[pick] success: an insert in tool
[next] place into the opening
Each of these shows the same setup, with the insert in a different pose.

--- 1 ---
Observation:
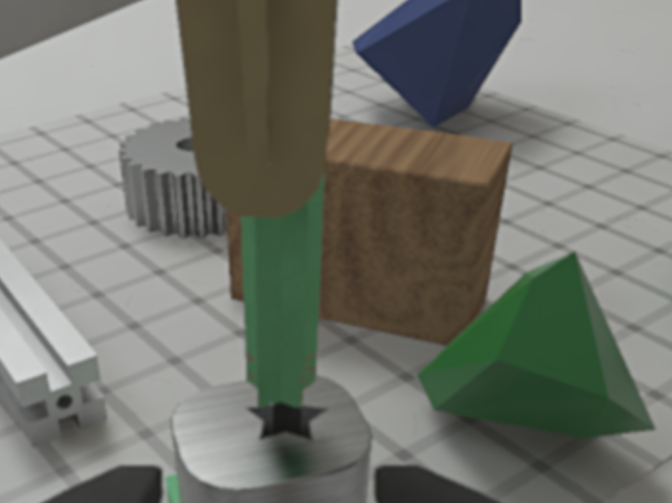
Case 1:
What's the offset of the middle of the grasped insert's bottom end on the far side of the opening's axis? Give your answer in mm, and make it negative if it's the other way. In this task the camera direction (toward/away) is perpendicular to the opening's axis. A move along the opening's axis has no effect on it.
-1
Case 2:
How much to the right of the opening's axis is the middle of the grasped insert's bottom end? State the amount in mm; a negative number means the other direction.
-1
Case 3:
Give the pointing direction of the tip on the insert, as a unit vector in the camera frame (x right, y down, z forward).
[0.01, 0.74, 0.67]

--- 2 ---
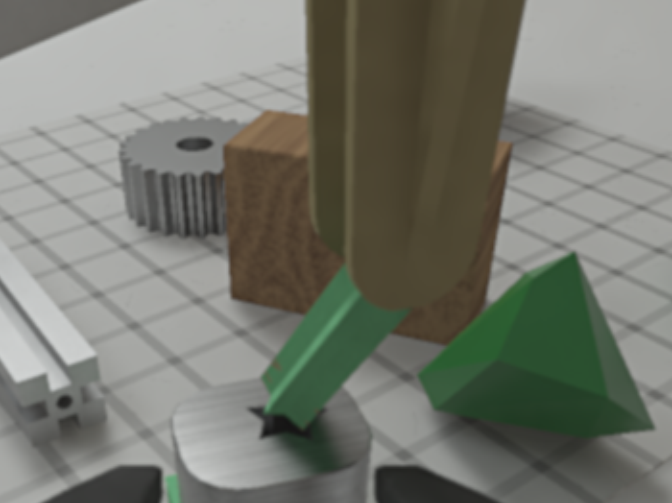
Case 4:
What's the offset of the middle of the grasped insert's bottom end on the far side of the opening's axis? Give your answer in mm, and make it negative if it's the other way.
2
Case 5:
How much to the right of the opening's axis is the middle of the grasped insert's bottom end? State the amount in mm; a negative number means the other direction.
0
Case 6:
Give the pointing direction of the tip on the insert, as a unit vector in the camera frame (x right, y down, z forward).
[-0.40, 0.47, 0.79]

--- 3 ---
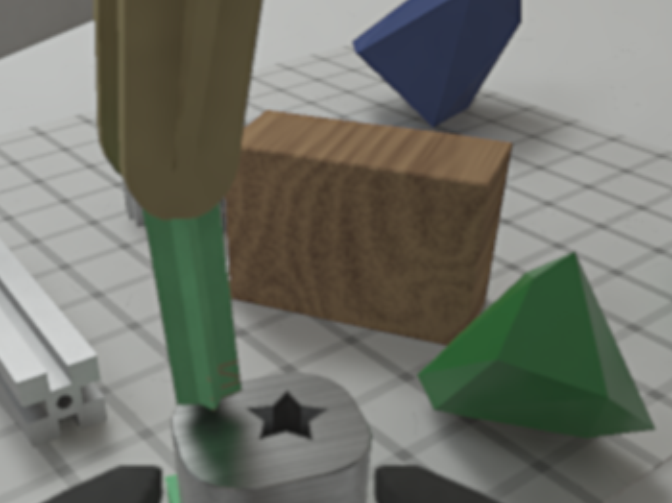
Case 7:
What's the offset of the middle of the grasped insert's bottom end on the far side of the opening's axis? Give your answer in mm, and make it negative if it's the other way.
4
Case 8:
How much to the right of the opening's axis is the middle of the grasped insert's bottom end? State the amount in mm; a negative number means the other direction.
-15
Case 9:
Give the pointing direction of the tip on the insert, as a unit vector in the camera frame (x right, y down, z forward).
[0.10, 0.83, 0.55]

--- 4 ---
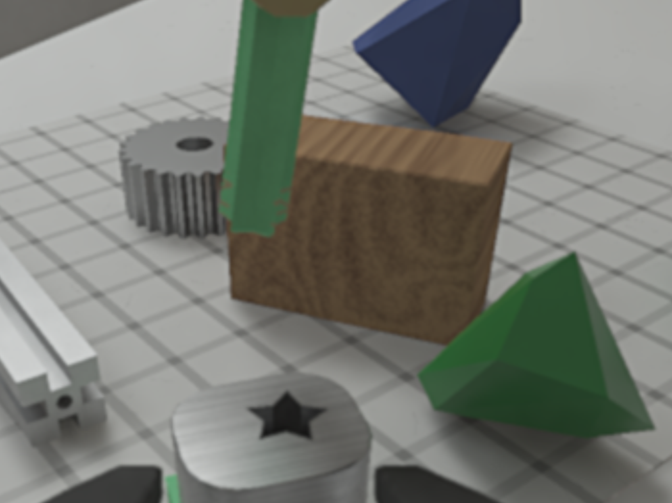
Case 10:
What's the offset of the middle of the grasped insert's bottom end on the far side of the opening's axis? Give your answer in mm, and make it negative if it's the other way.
24
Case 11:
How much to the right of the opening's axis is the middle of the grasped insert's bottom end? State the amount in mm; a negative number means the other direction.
-6
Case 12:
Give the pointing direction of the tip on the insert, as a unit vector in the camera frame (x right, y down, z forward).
[-0.13, 0.78, 0.62]

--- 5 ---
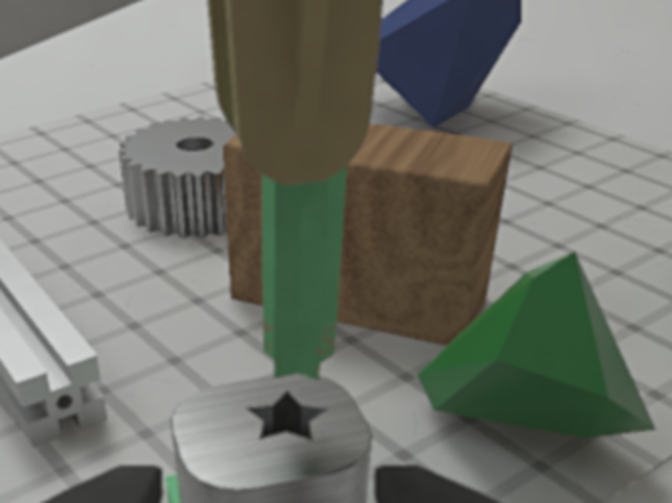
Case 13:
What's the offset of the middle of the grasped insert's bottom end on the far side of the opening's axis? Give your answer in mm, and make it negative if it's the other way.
-1
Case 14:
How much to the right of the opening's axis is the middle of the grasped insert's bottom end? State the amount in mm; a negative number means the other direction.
2
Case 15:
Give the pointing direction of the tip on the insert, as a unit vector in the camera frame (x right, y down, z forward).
[0.01, 0.73, 0.68]

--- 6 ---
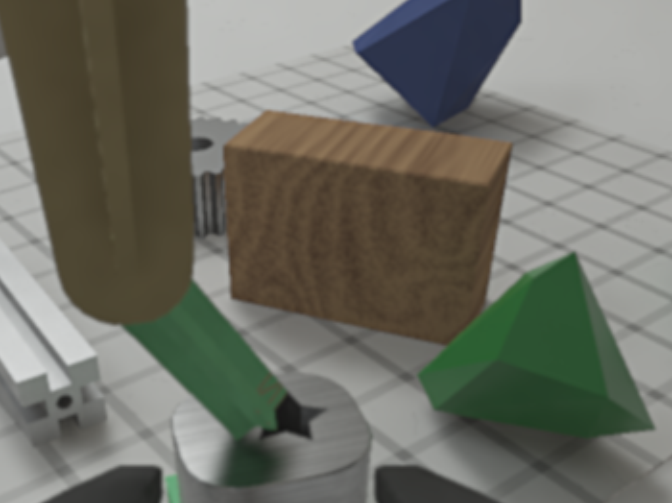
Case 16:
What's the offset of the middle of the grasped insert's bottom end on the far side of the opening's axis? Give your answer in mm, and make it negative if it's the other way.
-4
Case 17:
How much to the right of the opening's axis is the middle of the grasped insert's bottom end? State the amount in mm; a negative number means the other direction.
-5
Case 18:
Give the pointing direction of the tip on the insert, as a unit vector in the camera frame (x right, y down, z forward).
[0.46, 0.47, 0.75]

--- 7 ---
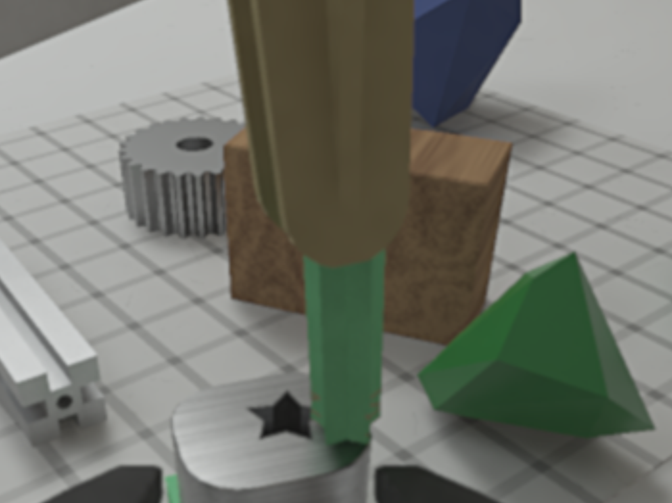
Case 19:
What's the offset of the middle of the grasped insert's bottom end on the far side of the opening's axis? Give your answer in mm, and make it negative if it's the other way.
-4
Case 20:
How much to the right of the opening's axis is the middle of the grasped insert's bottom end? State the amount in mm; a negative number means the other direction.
11
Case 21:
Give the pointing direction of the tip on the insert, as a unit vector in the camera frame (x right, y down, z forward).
[0.08, 0.74, 0.66]

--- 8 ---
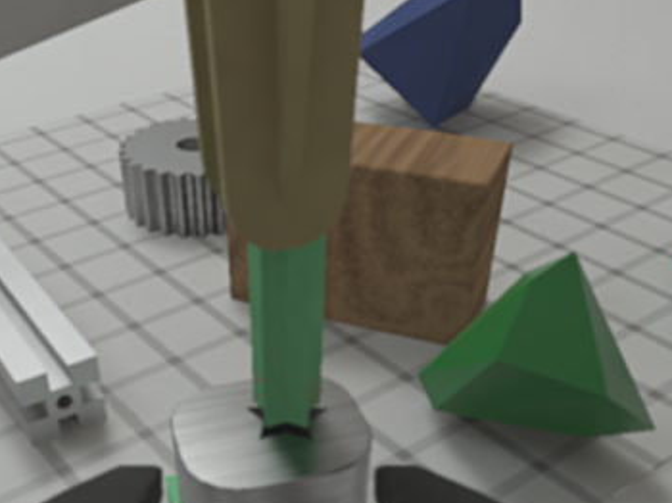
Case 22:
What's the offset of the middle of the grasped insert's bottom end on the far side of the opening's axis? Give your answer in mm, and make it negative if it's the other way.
0
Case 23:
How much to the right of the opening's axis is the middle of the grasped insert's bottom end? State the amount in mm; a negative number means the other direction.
0
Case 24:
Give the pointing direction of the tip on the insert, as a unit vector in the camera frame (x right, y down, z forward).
[0.02, 0.76, 0.65]
